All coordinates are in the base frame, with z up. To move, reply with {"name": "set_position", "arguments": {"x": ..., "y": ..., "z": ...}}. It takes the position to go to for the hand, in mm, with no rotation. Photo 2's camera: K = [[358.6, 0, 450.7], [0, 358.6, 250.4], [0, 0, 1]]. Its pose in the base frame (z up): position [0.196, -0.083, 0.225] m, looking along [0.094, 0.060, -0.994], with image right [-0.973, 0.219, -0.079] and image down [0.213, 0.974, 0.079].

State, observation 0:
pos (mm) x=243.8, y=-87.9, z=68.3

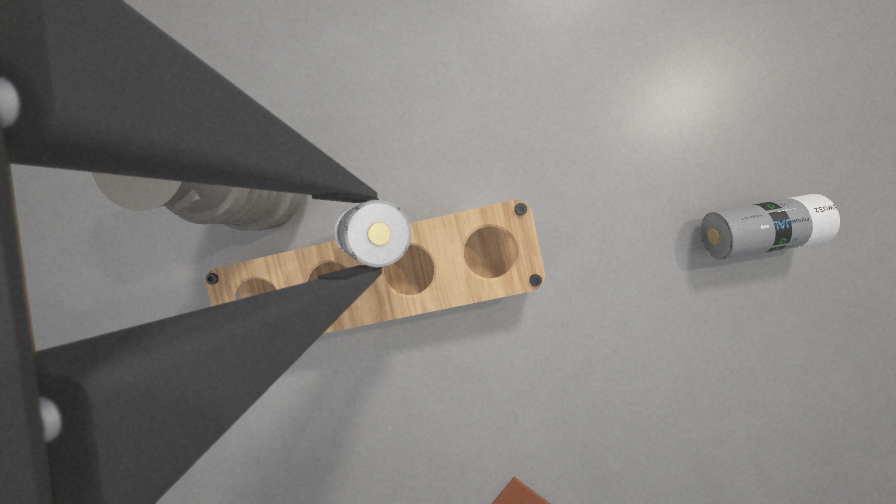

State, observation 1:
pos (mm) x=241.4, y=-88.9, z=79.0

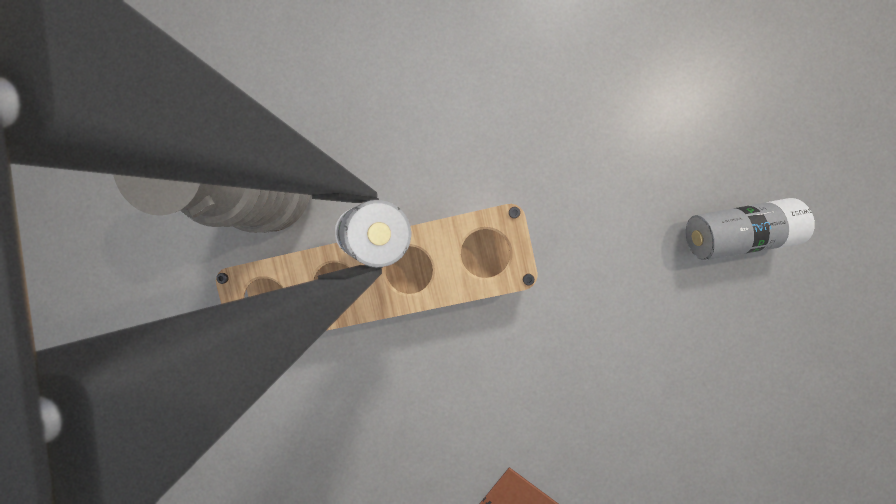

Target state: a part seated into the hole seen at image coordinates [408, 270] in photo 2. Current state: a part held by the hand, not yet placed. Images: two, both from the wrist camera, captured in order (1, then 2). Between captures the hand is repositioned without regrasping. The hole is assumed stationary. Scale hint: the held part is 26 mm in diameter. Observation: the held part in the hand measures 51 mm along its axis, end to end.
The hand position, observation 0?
x=243.8, y=-87.9, z=68.3
